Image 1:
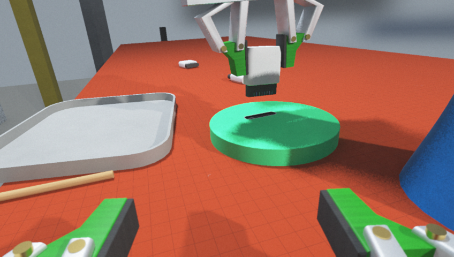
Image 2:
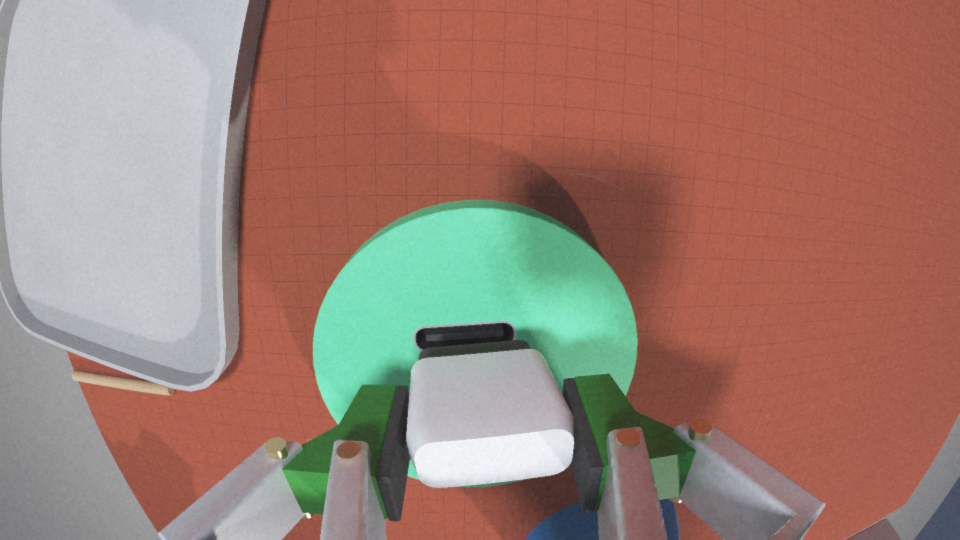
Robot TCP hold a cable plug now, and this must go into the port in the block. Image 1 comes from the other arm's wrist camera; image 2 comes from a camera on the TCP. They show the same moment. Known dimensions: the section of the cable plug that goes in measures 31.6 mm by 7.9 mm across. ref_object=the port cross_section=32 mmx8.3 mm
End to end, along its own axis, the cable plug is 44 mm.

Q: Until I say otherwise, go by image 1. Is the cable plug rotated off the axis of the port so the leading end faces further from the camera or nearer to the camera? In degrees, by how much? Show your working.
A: If it were straight, the cable plug would be seen about 74° from end-on
It's seen about 77° from end-on
Its back end leans 77 - 74 = 3° further from the camera, so its leading end points nearer to the camera
Final answer: nearer, 3°
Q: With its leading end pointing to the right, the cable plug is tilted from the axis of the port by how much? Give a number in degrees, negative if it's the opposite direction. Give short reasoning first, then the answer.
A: Leading end at (261, 94)
30 mm back along its center line: (262, 62)
If it were straight, that would be at (261, 62)
The difference has a component of 0.8 px to the right
At about 1.12 px/mm, that's 0.8 / 1.12 = 0.7 mm
Its back end leans asin(0.7 / 30) = 1° that way, so its leading end points to the left
Final answer: -1
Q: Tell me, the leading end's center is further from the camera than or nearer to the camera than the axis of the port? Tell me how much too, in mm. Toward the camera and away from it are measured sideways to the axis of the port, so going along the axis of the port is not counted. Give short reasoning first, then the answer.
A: Image 1: leading end at (261, 94), port at (260, 115)
Image 2: leading end at (474, 355), port at (464, 336)
Let g be the gap along the axis, d the offset away from image 1's camera, and s the offset to the right in image 1
s ≈ 0.5 mm
In image 1 it looks 19.3 mm out along the axis: 0.94 g + 0.35 d = 19.3
In image 2 it looks 5.5 mm out along the axis: 0.47 g - 0.78 d + 0.41 s = 5.5
Solving: g = 18.8 mm, d = 4.6 mm
Final answer: further, 4.6 mm
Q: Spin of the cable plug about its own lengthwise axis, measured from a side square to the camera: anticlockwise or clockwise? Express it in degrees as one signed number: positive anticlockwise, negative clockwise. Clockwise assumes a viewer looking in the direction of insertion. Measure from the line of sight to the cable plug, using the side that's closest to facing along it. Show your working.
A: Across its leading end, its midline runs from (246, 96) to (275, 93)
Square to the camera, that would run from (244, 94) to (277, 95)
So it's rolled about 29° anticlockwise
Final answer: 29
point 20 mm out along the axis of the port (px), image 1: (260, 95)
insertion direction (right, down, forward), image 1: [0.05, 0.92, 0.39]
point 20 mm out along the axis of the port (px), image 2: (466, 370)
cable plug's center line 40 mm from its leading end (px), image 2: (493, 448)
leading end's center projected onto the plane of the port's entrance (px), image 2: (472, 325)
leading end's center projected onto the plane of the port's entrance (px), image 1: (260, 113)
